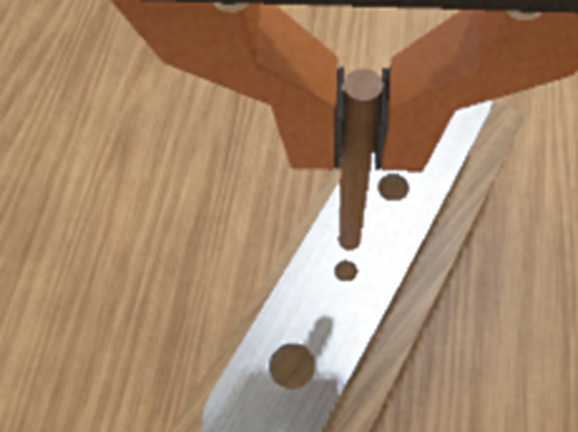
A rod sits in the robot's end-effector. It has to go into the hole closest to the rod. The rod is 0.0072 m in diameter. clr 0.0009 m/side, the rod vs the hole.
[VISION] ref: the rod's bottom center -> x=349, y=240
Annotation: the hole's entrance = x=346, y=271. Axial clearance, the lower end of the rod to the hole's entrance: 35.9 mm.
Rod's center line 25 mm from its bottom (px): x=353, y=200
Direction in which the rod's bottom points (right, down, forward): [-0.01, 0.40, 0.92]
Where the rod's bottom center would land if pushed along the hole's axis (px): x=346, y=284

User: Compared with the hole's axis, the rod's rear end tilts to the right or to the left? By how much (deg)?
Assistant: Right, 0.4°

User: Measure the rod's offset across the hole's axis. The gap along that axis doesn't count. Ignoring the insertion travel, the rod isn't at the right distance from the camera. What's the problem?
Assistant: It's too close to the camera.
